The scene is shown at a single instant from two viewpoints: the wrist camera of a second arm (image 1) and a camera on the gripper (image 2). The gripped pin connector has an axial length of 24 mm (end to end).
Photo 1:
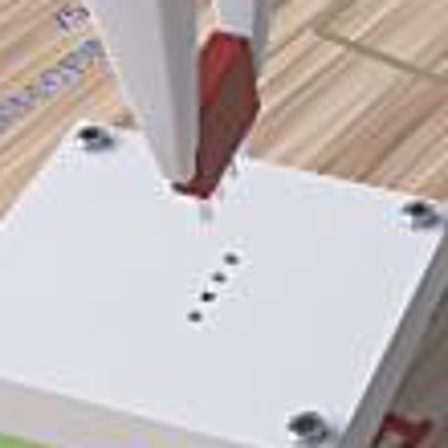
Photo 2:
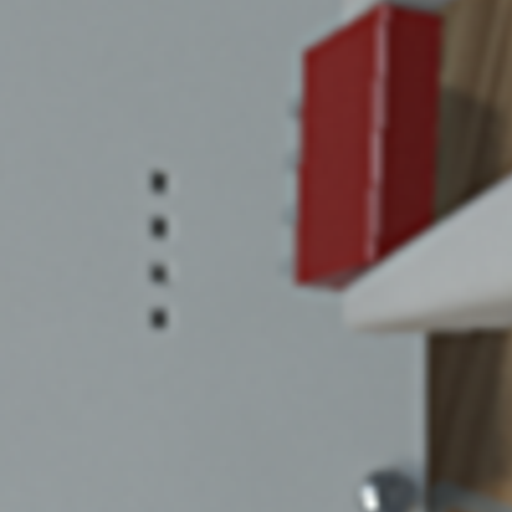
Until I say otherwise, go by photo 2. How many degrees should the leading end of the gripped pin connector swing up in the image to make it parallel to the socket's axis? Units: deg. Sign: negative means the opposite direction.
-6
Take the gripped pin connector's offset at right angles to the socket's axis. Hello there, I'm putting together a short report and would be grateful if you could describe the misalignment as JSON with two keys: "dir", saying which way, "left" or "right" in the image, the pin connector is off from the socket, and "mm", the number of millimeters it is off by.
{"dir": "right", "mm": 4.5}
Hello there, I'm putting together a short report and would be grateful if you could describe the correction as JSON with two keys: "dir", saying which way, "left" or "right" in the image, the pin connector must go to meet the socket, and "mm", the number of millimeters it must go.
{"dir": "left", "mm": 4.5}
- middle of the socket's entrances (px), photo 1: (214, 286)
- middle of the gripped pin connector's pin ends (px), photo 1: (225, 186)
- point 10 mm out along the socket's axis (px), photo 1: (208, 244)
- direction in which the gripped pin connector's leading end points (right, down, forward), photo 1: [0.03, 0.58, 0.81]
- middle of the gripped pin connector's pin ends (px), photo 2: (290, 190)
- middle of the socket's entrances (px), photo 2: (162, 250)
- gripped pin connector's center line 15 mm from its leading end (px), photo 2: (360, 159)
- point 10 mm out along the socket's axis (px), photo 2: (195, 226)
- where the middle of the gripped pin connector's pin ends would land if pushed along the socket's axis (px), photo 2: (200, 251)
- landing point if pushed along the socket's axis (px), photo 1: (239, 290)
